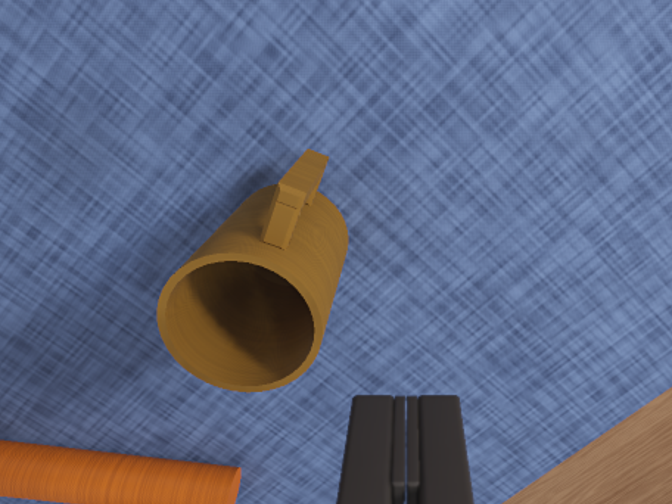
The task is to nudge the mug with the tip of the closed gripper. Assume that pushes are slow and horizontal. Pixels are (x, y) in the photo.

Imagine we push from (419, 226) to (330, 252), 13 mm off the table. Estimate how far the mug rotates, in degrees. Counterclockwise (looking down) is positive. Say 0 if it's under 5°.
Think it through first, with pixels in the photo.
In the photo, it goes mostly left.
The center of mass is at (277, 259). Projected to the push's height, it's at (289, 237).
The push's line passes below the center of mass.
Pushing left, below the center of mass, turns it clockwise.
Answer: -21
